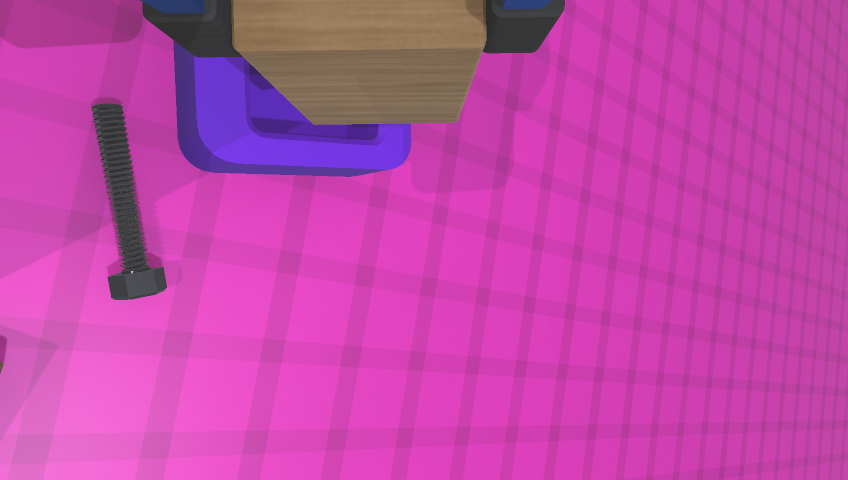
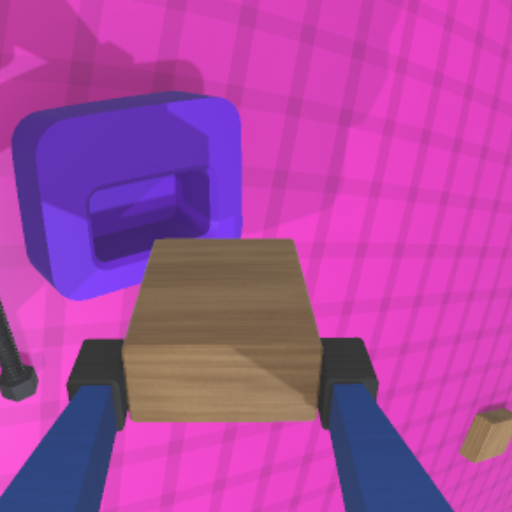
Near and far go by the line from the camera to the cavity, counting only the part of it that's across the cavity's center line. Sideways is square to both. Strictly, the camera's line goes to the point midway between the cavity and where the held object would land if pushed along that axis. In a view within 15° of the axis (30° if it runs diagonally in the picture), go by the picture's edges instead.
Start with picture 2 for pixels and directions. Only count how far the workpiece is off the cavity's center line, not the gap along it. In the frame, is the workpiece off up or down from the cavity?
down
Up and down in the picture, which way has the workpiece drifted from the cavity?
Down
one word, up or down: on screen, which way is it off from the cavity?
down
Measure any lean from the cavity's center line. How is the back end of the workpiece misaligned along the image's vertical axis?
Tilted down
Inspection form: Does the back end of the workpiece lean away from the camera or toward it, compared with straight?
The back end leans 29.3° toward the camera.
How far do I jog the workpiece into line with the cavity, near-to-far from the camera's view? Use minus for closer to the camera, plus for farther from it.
-3.5 mm
